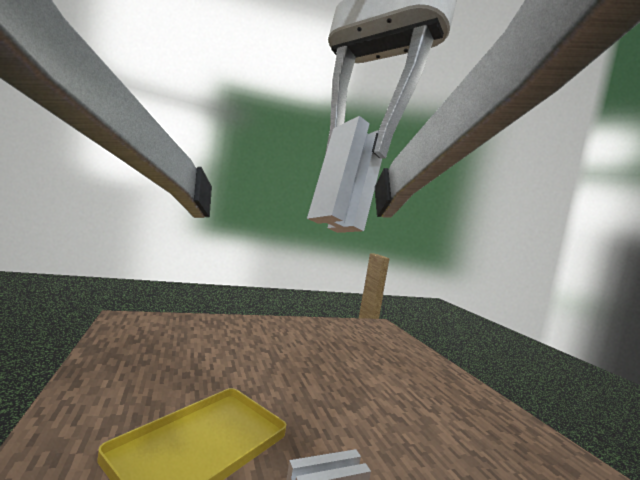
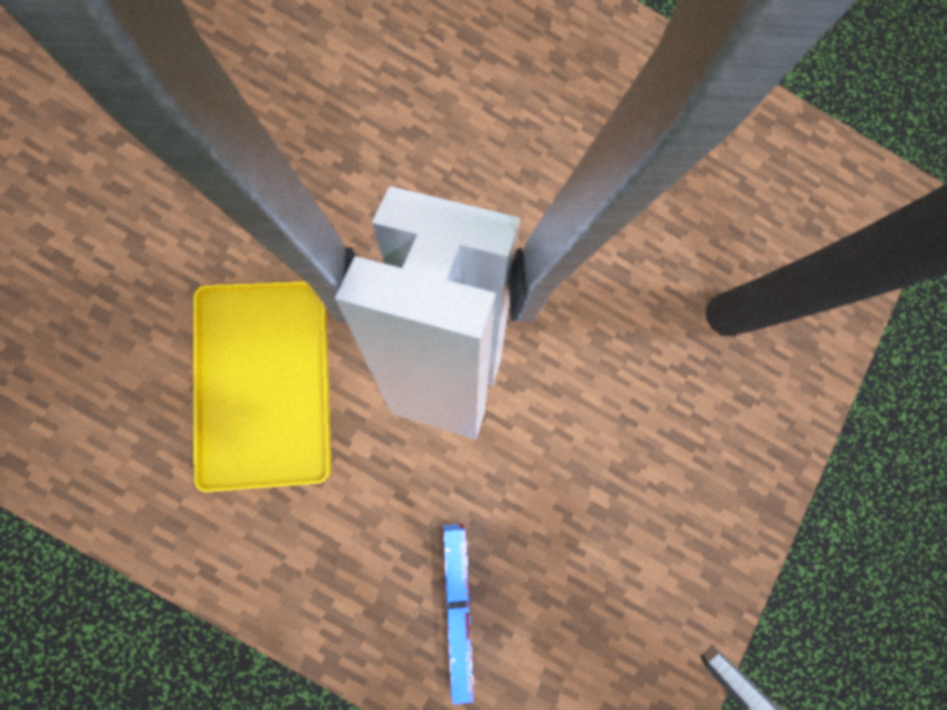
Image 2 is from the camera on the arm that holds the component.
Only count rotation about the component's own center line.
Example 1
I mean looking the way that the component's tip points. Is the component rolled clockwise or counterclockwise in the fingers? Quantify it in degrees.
Clockwise, 19°
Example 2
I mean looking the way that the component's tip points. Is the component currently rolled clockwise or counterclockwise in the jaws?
Clockwise
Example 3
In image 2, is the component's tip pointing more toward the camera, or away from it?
Away
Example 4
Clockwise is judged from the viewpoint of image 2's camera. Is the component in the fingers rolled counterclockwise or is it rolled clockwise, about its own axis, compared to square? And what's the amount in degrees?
Clockwise, 19°
